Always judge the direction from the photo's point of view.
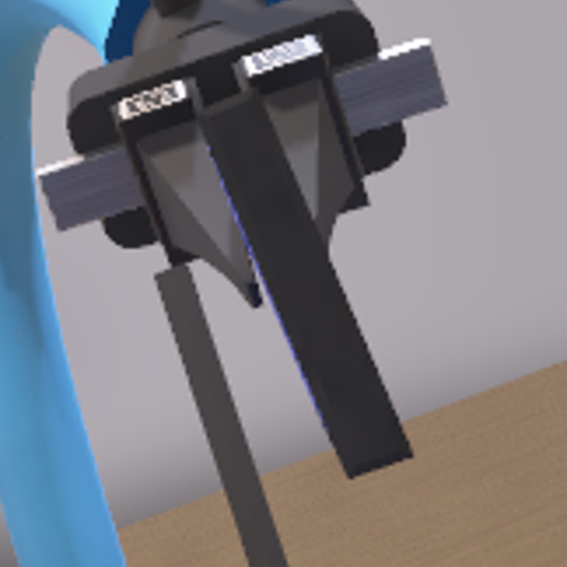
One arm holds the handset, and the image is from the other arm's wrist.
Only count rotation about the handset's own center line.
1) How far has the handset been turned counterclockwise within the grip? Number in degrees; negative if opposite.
+4
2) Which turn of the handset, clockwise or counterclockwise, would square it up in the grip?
Clockwise
